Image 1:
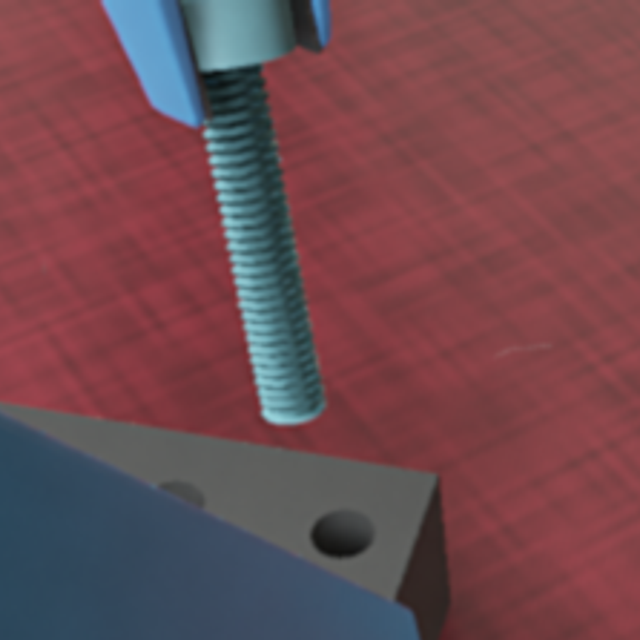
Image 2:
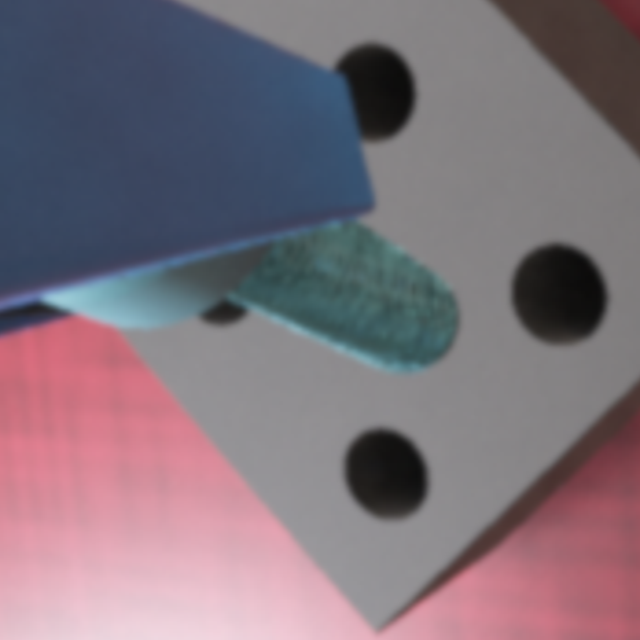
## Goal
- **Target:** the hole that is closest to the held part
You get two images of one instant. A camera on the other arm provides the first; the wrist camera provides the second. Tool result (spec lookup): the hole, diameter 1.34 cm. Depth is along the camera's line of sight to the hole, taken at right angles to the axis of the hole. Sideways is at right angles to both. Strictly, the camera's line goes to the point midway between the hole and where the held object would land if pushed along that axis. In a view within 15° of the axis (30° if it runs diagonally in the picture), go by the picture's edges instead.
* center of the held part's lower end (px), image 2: [409, 321]
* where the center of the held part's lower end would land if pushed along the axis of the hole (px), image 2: [529, 276]
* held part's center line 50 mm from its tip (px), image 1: [237, 118]
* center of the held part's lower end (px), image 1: [295, 411]
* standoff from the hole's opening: 33.8 mm
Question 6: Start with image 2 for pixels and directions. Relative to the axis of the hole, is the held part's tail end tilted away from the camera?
no
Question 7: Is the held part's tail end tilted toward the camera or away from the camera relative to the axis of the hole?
toward
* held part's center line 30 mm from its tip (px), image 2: [304, 262]
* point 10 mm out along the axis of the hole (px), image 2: [528, 307]
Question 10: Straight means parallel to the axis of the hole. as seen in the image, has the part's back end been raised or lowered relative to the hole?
it's been raised.
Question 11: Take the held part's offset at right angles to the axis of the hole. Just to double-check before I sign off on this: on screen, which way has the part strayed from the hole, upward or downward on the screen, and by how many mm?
Upward, 3.5 mm
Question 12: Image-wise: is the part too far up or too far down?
Too far up
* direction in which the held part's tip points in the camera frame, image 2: [0.25, 0.21, 0.94]
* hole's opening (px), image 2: [558, 295]
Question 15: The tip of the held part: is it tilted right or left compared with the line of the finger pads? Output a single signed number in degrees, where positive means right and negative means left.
-13
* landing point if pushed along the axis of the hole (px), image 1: [320, 534]
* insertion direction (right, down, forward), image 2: [0.39, -0.14, 0.91]
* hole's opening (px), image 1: [342, 534]
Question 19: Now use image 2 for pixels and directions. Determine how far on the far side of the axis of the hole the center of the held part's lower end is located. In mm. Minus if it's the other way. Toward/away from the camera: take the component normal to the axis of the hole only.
2.8
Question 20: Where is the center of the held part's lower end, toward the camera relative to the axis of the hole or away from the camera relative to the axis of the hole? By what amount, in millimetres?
away, 2.8 mm
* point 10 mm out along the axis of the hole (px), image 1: [336, 500]
